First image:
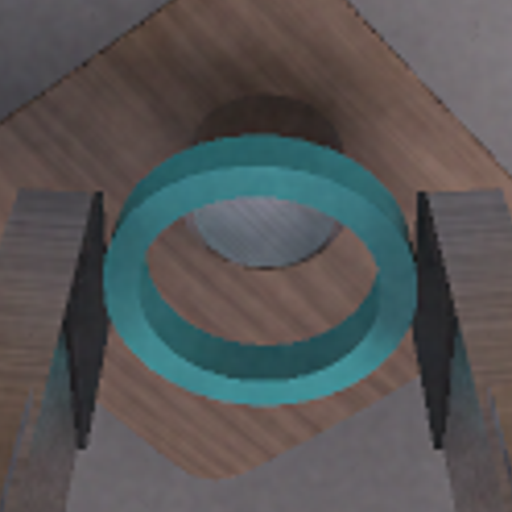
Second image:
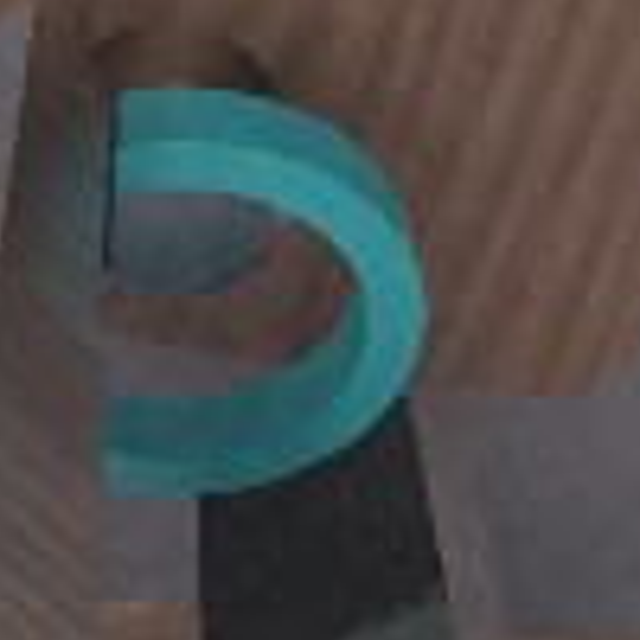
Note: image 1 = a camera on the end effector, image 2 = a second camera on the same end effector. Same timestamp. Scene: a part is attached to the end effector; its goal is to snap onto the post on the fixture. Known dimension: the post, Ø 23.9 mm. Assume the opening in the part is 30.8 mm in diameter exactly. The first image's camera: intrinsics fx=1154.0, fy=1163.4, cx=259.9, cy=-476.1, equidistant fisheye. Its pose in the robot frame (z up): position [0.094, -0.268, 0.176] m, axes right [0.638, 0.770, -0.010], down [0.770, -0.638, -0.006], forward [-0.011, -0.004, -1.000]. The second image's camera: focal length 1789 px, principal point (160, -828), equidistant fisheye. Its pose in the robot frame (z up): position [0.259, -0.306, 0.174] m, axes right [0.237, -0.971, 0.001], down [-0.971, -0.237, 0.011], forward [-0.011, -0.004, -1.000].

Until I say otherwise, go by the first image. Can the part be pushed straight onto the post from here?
Yes. It's lined up and straight, so guide it straight on.
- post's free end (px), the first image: (265, 212)
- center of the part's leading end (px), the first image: (262, 259)
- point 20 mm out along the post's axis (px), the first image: (264, 296)
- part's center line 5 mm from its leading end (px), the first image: (260, 280)
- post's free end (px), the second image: (165, 211)
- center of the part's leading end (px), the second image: (177, 273)
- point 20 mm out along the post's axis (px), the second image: (166, 340)
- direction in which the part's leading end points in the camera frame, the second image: [-0.01, -0.05, 1.00]
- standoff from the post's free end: 10 mm
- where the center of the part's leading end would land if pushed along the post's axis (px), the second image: (176, 208)
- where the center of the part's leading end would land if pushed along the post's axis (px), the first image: (262, 218)
